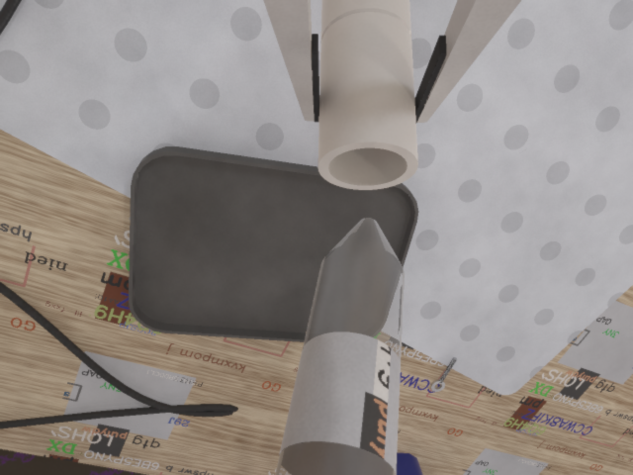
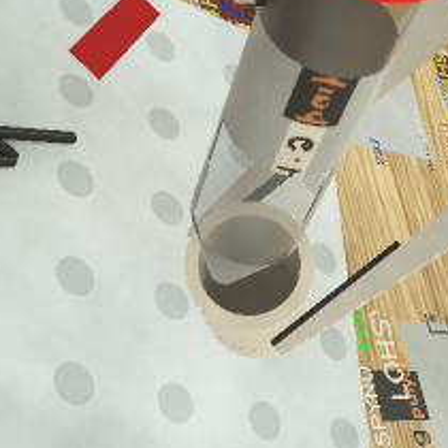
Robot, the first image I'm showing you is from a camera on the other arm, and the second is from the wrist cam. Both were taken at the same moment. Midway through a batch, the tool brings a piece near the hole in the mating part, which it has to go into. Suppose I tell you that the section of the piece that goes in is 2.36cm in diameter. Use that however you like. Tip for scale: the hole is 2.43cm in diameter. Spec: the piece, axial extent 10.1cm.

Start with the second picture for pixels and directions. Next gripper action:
Tilt the piece's tail end 16° to the left and 23° toward the bottom of the picture, pivoting on its leading end. Move the piece 5.2 mm to the right and 4.8 mm toward the top of the picture. Then slide it straight in.
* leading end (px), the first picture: (368, 224)
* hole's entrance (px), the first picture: (367, 168)
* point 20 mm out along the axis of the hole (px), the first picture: (368, 228)
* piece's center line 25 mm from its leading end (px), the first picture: (360, 284)
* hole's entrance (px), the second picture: (249, 264)
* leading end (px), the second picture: (223, 272)
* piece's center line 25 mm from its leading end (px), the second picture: (251, 206)
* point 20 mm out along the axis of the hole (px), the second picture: (246, 247)
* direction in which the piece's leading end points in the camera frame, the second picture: [-0.26, 0.53, 0.81]
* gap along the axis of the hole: 16.0 mm
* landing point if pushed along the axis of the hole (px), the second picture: (226, 284)
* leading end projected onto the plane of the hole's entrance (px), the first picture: (367, 178)
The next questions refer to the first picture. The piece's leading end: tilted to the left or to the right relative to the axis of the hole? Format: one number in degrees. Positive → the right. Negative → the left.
+5
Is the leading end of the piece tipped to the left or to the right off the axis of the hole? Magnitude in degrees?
5° right
